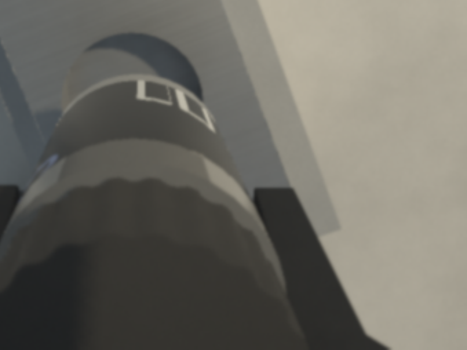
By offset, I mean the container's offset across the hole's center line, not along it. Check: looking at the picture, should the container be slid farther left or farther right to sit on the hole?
Farther left
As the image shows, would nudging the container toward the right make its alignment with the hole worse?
Yes
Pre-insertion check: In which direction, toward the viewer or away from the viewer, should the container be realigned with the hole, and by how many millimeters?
Toward the viewer, 1.3 mm
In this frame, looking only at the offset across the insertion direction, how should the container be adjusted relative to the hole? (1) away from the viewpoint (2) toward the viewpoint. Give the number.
2
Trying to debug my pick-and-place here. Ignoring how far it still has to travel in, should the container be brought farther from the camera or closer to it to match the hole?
Closer
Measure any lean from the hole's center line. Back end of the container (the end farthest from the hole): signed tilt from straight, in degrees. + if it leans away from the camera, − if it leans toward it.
-2°
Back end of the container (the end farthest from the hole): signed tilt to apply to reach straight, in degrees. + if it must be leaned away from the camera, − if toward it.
2°
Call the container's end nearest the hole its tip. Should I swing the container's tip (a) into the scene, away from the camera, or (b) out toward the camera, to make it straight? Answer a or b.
b
